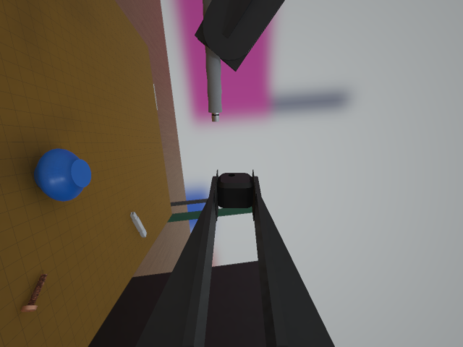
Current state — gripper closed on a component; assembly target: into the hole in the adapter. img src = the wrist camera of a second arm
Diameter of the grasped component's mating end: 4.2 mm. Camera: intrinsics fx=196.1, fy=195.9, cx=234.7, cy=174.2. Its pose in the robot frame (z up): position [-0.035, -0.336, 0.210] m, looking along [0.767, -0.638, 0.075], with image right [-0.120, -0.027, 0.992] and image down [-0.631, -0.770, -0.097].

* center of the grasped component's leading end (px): x=215, y=121
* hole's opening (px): x=231, y=175
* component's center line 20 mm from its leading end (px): x=214, y=82
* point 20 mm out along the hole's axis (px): x=231, y=146
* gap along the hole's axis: 36.0 mm
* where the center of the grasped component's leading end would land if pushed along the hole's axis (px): x=218, y=178
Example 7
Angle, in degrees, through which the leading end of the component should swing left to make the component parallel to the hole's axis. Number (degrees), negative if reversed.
0
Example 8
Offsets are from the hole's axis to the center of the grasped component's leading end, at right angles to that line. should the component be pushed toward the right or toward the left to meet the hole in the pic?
toward the right
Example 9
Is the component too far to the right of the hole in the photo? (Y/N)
N
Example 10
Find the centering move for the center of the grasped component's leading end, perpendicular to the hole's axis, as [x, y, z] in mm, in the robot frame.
[4.3, -1.7, 9.1]
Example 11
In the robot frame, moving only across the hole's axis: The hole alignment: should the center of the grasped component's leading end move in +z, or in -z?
+z
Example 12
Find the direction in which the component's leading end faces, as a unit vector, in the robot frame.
[-0.25, -0.97, -0.06]
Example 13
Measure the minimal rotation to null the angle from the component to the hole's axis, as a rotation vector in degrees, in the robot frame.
[0, 0, 0]
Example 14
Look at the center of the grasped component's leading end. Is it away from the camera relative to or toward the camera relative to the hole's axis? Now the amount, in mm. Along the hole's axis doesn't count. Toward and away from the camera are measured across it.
5.0 mm toward
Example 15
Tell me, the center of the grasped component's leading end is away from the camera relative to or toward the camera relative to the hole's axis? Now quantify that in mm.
5.0 mm toward
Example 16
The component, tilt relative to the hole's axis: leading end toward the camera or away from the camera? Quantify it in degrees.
0 degrees
